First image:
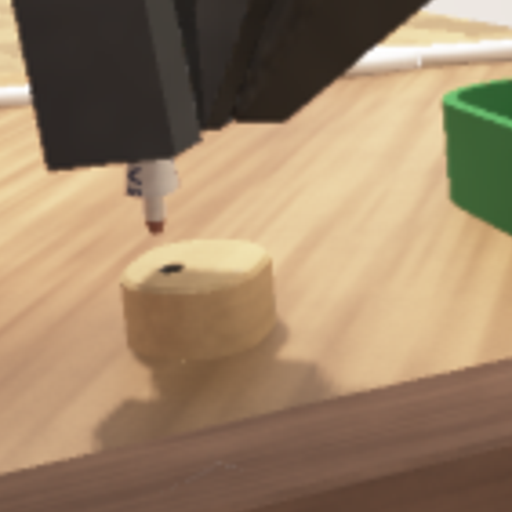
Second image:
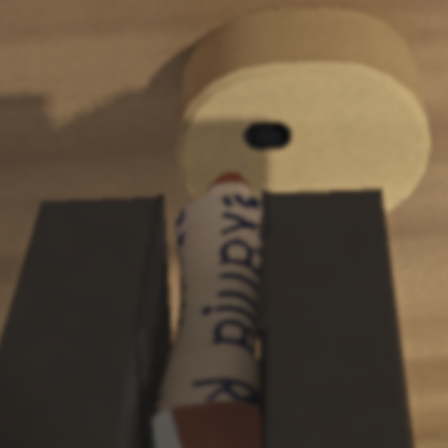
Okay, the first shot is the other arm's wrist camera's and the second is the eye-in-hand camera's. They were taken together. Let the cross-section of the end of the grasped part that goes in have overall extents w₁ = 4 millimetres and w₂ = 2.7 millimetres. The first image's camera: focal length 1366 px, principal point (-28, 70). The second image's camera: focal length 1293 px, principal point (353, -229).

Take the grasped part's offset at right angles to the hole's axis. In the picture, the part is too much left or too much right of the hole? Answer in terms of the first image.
Too much left
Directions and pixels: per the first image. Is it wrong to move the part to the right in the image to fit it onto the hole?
No
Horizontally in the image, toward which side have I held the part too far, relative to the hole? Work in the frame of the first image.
The left.
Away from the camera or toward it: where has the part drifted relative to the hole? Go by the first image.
Toward it
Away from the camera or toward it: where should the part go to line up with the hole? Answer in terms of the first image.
Away from it
